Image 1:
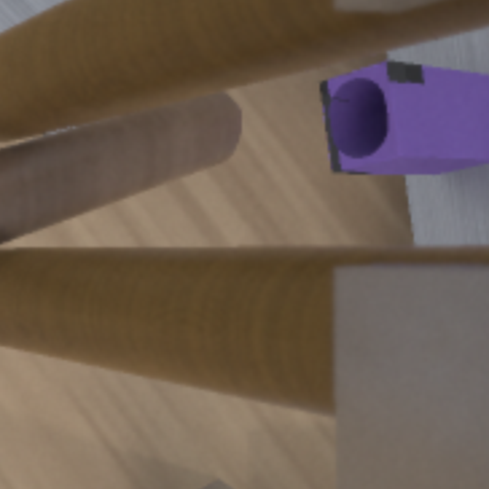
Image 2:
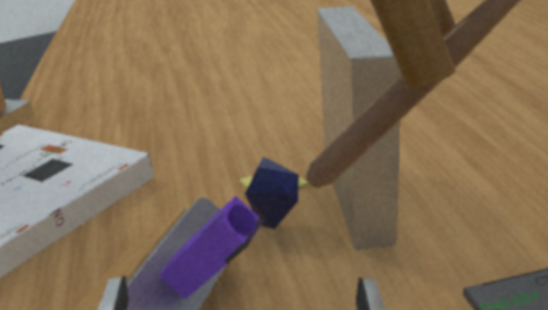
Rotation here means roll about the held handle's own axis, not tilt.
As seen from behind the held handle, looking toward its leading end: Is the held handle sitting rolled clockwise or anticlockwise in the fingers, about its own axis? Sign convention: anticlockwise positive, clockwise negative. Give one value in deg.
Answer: -12

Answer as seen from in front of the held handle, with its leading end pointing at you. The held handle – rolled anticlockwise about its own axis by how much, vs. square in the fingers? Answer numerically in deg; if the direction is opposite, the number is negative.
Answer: 12
